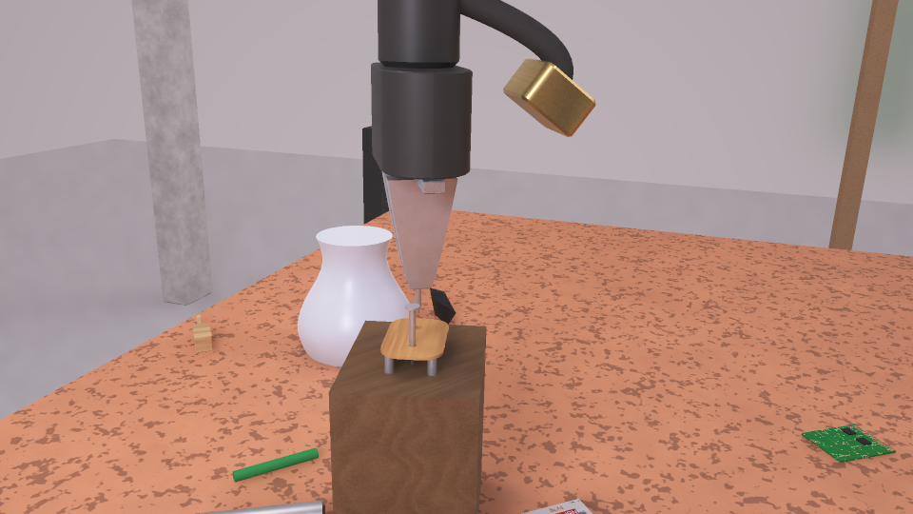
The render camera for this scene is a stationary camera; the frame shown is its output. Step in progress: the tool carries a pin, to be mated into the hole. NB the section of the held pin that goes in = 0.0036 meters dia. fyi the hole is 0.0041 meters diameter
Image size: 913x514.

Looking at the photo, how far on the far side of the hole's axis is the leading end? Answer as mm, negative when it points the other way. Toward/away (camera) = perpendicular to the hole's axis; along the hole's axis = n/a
0
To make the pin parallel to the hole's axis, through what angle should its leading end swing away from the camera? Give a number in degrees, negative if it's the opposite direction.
+1
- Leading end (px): (417, 314)
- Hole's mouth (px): (418, 327)
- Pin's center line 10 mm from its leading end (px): (418, 297)
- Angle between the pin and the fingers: 2°
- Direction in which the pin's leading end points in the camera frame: [-0.02, 0.96, 0.28]
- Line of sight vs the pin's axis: 70°
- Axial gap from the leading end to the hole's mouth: 8 mm
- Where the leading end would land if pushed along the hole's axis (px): (417, 327)
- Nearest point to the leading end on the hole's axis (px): (418, 314)
